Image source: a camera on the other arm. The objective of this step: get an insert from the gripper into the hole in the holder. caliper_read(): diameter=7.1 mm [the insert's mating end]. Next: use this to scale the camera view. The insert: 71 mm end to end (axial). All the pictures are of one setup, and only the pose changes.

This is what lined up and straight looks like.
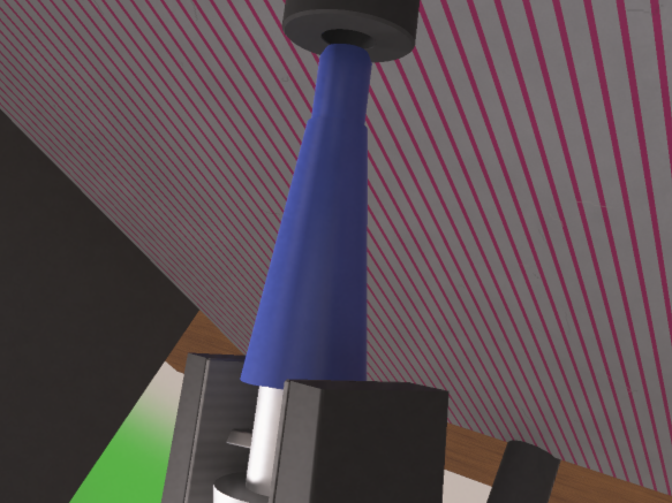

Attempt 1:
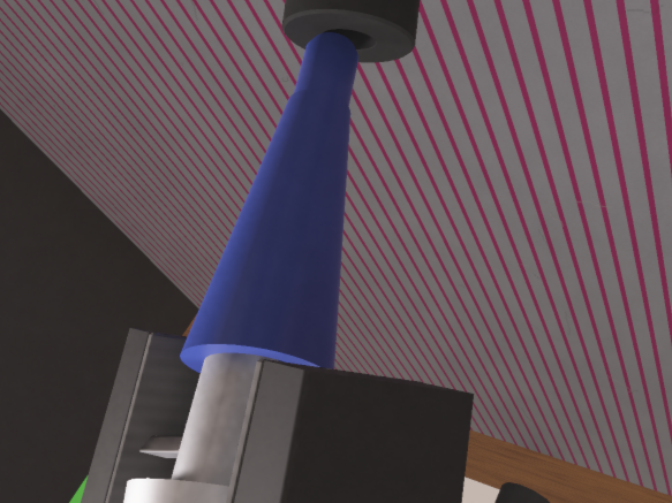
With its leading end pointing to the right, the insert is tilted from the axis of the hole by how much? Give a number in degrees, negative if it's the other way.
4

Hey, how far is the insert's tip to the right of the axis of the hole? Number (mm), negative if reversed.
-2

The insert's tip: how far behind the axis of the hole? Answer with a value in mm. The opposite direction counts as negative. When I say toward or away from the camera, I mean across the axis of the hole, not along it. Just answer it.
-1

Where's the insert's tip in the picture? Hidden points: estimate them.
[333, 47]

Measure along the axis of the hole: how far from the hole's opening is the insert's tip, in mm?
2 mm
